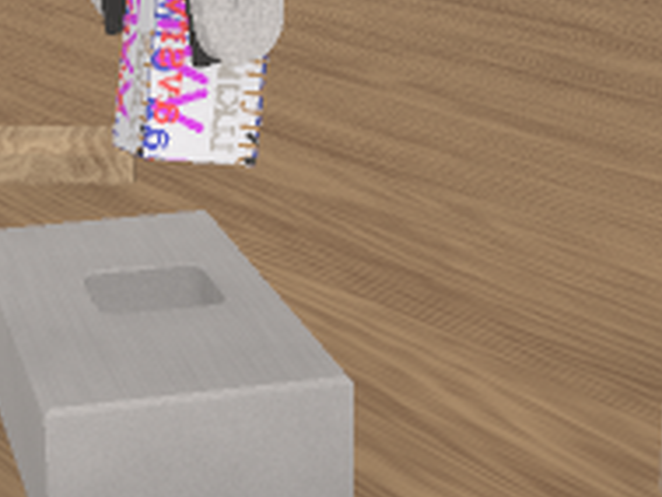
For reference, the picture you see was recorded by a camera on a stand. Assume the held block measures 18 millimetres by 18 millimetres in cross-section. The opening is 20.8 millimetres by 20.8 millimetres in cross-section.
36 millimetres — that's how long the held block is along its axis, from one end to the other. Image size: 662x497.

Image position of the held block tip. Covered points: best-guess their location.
[182, 155]
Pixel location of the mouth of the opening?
[152, 286]
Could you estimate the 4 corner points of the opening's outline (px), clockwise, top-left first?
[79, 272], [199, 261], [230, 301], [102, 314]
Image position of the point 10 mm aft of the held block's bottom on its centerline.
[189, 88]
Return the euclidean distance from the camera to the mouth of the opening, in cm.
28.4 cm
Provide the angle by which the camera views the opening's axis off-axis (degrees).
70 deg
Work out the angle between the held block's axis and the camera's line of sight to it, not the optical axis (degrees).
84 deg
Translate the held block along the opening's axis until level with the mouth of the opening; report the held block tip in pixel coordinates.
[187, 324]
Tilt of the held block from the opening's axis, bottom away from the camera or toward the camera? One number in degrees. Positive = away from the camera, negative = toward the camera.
-10
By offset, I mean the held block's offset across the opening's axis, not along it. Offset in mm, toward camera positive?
17.6 mm
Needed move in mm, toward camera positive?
-17.6 mm
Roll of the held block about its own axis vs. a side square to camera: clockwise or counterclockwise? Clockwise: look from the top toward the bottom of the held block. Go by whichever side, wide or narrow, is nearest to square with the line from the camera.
Counterclockwise
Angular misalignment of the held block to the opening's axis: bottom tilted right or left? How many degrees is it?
Left, 7 deg
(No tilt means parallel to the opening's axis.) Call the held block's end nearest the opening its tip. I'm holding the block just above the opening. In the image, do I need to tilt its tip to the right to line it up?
Yes
